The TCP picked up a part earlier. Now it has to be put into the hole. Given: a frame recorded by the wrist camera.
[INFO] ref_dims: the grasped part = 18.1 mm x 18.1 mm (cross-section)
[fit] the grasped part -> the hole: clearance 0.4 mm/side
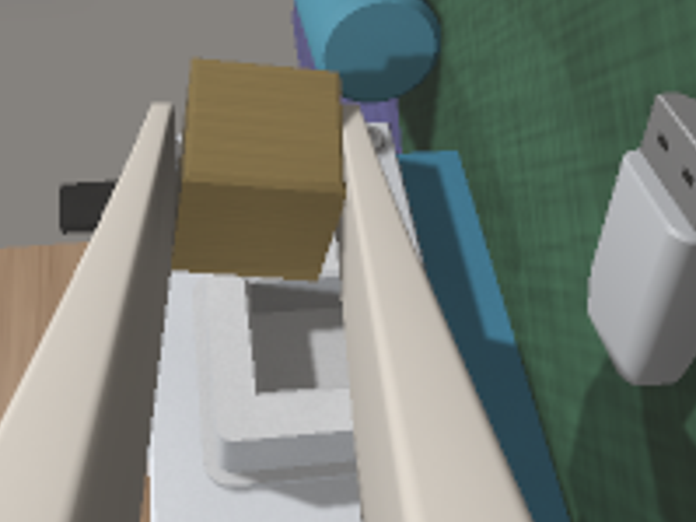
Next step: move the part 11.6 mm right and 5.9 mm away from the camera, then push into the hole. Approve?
No. Swing the part's rear end 5° left, pivoting on its leading end. Roll it 6° counterclockwise, as seen from its rear end. Then make that move, and guide it straight in.
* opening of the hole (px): (313, 328)
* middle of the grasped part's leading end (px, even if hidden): (245, 217)
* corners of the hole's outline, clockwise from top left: (249, 280), (361, 271), (382, 379), (261, 390)
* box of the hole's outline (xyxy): [249, 271, 382, 390]
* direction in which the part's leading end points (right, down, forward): [-0.14, 0.68, 0.72]
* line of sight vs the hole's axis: 28°
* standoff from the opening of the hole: 38.4 mm
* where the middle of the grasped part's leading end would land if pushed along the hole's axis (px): (237, 353)
